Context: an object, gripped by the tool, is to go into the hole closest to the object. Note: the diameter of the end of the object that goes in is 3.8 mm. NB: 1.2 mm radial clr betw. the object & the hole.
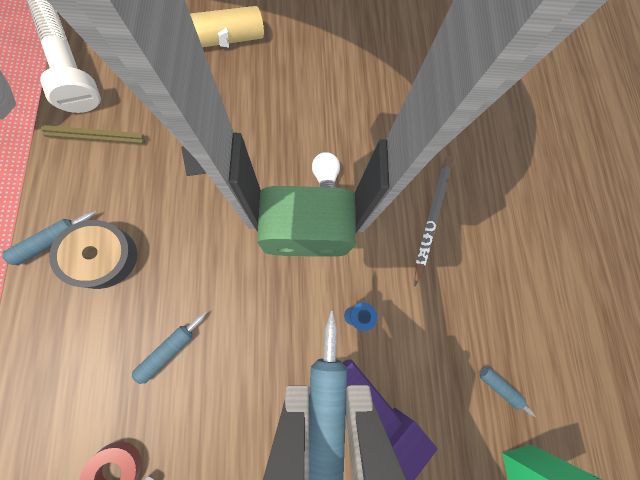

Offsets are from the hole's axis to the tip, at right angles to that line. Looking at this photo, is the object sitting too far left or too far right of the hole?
It's sitting too far right.

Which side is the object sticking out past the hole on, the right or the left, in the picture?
right

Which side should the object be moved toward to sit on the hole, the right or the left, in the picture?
left

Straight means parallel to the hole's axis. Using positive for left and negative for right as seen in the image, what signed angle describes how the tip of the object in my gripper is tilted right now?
-3°

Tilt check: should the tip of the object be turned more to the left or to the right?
left

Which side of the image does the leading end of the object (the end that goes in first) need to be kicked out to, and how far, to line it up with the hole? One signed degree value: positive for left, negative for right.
3°
